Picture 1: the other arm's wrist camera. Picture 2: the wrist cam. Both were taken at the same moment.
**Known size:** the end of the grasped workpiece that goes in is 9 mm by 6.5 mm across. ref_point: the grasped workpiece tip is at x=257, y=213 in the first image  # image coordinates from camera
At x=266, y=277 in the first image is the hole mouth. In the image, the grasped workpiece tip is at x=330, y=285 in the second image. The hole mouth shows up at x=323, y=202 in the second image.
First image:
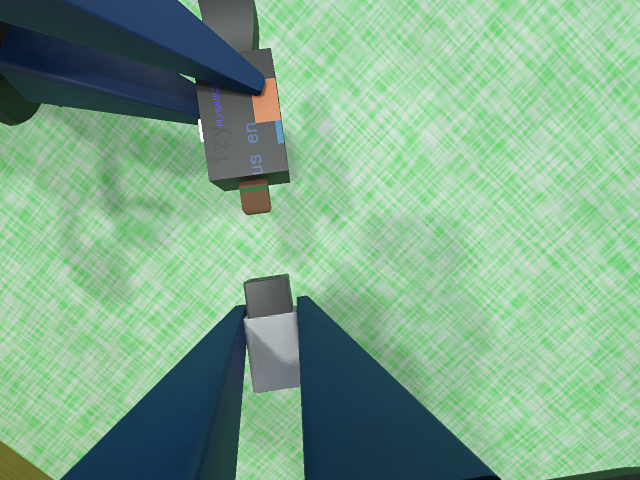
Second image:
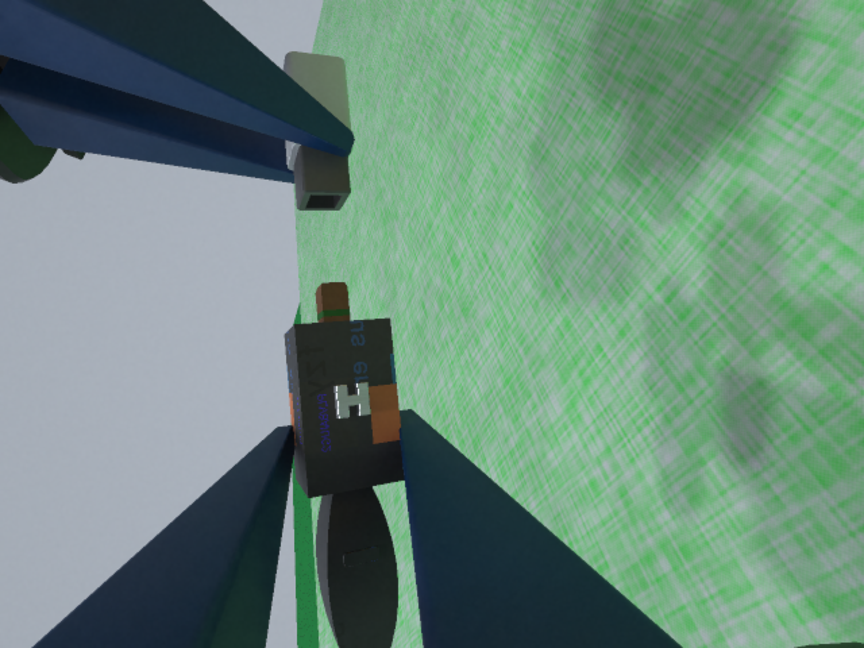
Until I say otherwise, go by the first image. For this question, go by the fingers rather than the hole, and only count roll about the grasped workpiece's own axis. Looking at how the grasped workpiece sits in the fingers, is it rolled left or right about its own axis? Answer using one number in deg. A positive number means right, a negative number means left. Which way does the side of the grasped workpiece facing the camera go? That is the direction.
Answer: -17.2
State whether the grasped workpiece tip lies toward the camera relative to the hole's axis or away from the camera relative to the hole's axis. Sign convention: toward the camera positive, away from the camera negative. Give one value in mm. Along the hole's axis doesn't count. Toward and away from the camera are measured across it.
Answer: 0.0
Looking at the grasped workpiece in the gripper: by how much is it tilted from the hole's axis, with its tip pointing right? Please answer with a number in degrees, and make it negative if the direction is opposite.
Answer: -0.1
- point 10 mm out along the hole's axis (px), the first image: x=262, y=247
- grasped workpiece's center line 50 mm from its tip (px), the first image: x=237, y=64
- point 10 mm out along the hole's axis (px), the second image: x=326, y=240
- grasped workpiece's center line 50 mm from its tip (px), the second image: x=348, y=486
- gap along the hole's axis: 21.6 mm
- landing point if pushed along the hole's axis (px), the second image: x=323, y=202
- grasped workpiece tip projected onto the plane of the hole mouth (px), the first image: x=266, y=277
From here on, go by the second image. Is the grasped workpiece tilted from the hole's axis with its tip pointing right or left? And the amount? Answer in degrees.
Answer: right, 0.1°
